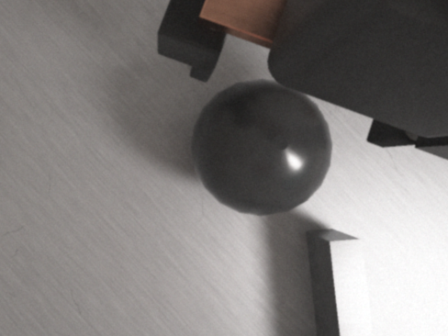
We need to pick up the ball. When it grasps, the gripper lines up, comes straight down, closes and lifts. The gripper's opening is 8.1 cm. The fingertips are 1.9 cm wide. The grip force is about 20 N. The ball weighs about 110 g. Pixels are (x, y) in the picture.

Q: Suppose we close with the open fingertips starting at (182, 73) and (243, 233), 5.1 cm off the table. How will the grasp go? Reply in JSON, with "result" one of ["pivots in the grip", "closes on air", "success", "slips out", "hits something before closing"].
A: {"result": "slips out"}
